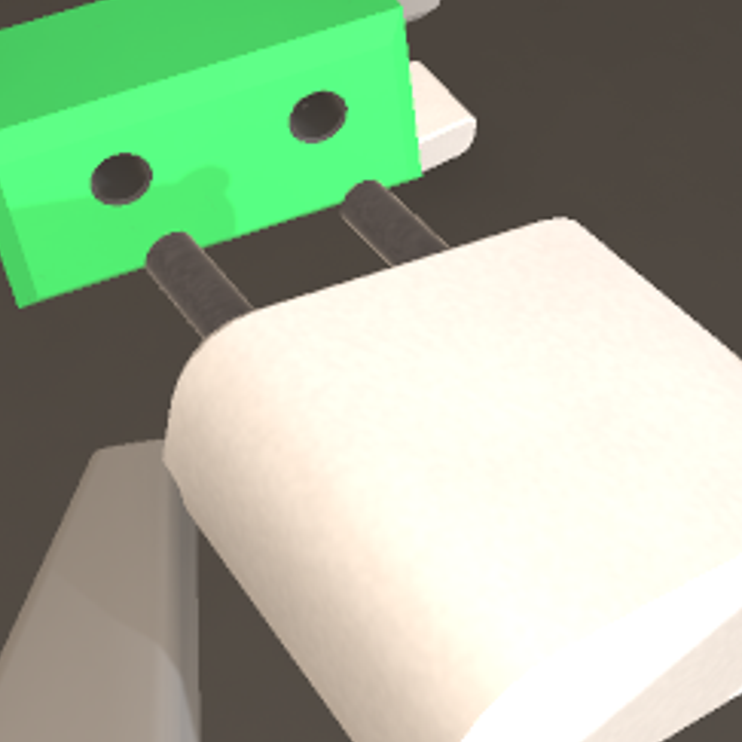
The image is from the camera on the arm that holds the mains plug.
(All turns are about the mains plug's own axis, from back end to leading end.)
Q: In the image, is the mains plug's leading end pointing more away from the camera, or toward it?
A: Away

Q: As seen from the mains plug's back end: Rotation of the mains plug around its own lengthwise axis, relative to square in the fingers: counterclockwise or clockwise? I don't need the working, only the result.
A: Clockwise

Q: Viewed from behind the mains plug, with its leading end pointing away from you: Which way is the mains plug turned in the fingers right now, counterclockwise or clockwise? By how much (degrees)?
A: Clockwise, 20°

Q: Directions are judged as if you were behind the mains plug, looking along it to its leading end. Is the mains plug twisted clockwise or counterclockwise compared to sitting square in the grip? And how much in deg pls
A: Clockwise, 20°

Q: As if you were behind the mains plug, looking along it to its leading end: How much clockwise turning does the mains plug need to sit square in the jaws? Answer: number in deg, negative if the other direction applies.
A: -20
